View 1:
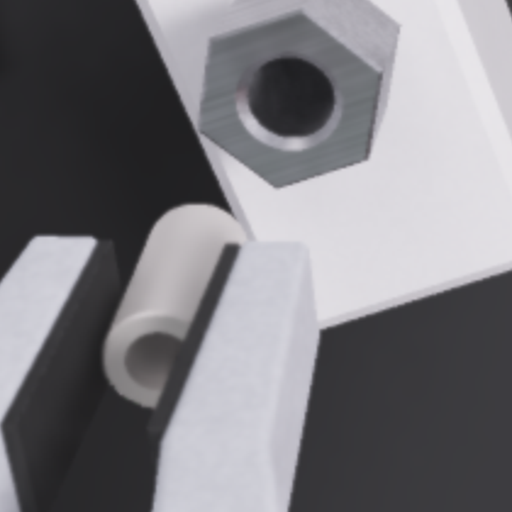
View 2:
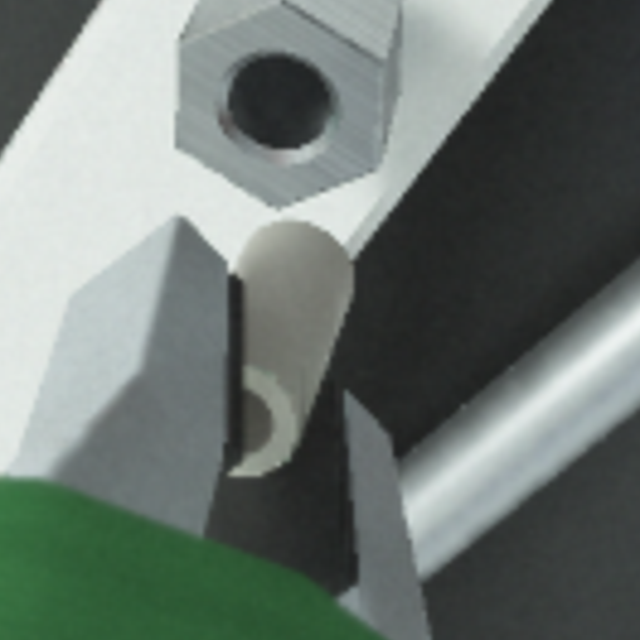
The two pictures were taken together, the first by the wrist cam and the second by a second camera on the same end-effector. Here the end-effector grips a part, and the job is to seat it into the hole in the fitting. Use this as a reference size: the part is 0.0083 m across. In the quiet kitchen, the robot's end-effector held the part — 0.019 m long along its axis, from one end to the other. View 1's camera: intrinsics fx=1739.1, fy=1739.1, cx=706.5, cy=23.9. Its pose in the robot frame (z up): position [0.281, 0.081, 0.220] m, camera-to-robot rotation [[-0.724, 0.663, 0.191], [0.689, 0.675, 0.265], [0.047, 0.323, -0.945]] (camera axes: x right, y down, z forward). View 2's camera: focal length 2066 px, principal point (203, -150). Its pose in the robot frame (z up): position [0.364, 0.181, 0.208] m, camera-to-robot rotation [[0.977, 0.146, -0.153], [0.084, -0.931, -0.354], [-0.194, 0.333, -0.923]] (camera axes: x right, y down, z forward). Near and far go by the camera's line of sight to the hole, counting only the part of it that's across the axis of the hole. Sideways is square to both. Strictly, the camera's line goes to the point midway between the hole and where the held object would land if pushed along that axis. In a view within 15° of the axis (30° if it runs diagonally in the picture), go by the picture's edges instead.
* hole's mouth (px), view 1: (289, 101)
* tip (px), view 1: (198, 248)
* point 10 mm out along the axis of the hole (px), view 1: (269, 140)
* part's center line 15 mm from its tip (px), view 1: (168, 335)
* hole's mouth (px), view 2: (277, 108)
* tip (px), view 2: (295, 273)
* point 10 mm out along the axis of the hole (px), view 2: (256, 166)
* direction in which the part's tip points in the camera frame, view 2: [0.24, -0.28, 0.93]
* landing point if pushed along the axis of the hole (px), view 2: (342, 115)
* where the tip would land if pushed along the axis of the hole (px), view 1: (255, 138)
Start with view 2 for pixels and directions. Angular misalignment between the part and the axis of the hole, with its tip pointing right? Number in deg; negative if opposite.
3.3
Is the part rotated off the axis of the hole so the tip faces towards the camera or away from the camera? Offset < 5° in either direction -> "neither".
neither
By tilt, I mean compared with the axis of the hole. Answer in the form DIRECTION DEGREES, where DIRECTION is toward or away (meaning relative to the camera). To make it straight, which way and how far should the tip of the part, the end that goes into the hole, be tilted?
toward 2.3
